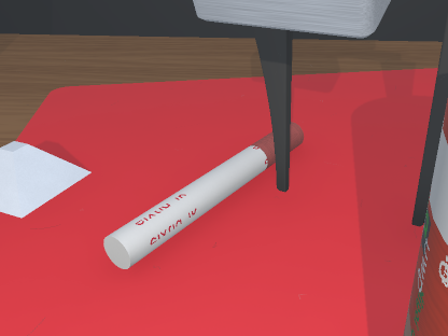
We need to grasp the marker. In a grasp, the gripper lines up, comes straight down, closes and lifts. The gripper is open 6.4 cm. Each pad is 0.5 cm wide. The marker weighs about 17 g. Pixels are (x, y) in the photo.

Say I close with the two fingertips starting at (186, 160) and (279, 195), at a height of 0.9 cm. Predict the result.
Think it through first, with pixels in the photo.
Way in: clear.
The fingers overlap it by 0.7 cm from their tips.
Width at the pads: 1.5 cm
Once gripped, the pads press on it about 5° from head-on.
Weight: about 17 g
Center of mass: (223, 181), 0.5 cm horizontally from the middle of where it's gripped
The pads can hold that.
Answer: It's held firmly, and lifts cleanly.
